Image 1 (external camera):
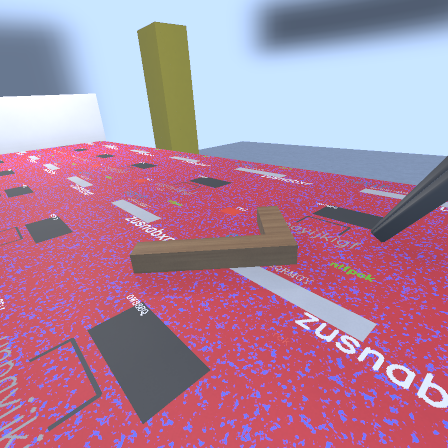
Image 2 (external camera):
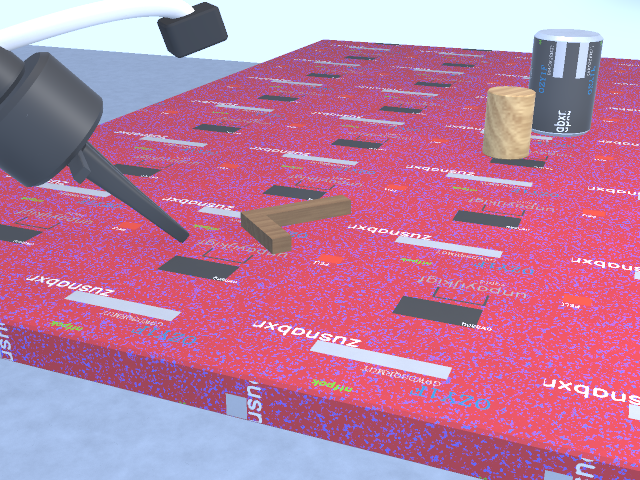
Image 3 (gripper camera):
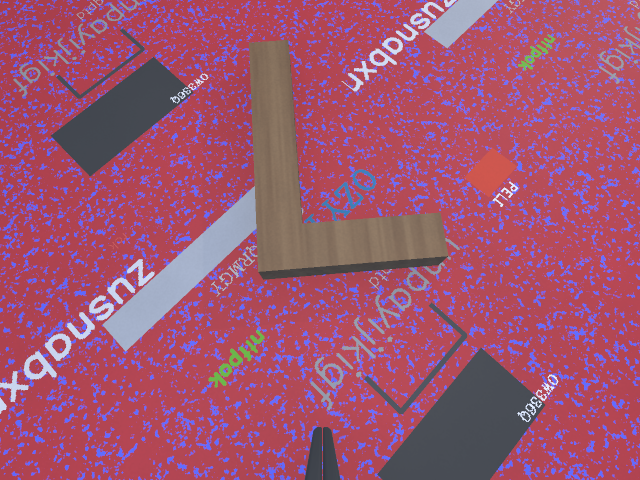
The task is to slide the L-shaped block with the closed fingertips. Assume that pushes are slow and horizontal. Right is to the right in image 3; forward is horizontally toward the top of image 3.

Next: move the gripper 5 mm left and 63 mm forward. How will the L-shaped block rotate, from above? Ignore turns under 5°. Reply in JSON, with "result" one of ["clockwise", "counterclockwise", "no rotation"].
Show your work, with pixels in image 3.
The push goes from (322, 435) to (309, 237).
In image 3, it goes mostly up.
The center of mass is at (307, 182).
The push's line passes through the center of mass.
Pushing up, through the center of mass, slides it with almost no turn.
Answer: {"result": "no rotation"}
